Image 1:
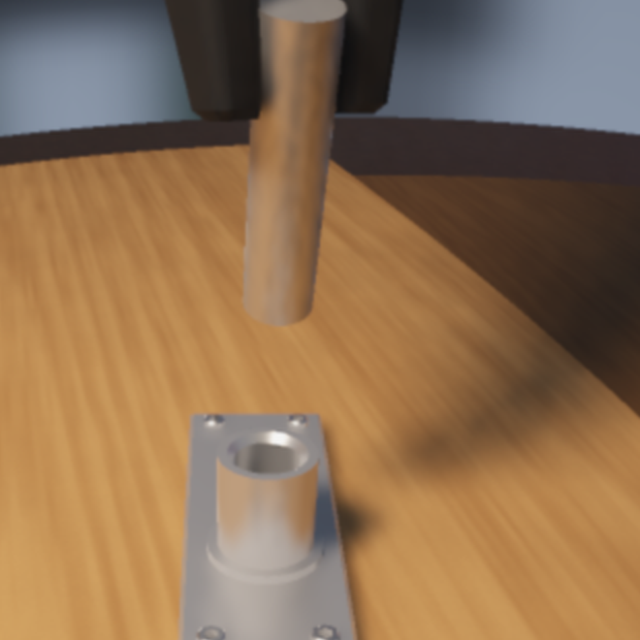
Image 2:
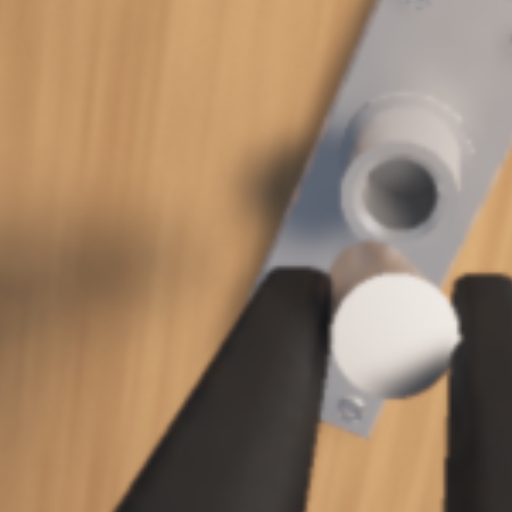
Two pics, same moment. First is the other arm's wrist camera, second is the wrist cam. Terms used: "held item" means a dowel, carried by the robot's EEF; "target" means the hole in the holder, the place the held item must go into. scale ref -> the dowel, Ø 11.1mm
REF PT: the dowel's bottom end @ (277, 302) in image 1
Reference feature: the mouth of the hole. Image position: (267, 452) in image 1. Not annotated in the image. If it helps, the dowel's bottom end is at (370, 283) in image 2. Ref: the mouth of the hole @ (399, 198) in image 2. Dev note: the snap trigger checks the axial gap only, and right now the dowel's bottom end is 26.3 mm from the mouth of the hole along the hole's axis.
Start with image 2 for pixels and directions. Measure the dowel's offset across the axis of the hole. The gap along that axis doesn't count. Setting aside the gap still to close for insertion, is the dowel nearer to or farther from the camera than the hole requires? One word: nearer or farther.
farther

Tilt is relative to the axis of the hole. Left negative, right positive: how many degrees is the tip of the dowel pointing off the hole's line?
-4°

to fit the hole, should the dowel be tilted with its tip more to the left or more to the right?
right

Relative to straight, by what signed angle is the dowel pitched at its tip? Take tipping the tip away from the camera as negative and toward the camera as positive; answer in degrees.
-19°

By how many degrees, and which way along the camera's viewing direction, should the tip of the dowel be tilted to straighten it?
19° toward the camera

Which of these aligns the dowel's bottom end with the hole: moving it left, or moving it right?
Right

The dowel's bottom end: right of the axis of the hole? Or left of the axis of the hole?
Left
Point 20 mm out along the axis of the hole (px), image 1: (270, 346)
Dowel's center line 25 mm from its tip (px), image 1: (287, 174)
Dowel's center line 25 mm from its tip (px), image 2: (380, 304)
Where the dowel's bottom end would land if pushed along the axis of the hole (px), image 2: (383, 213)
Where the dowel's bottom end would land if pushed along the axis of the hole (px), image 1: (273, 443)

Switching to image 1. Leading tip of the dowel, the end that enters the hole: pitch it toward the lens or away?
Toward the lens
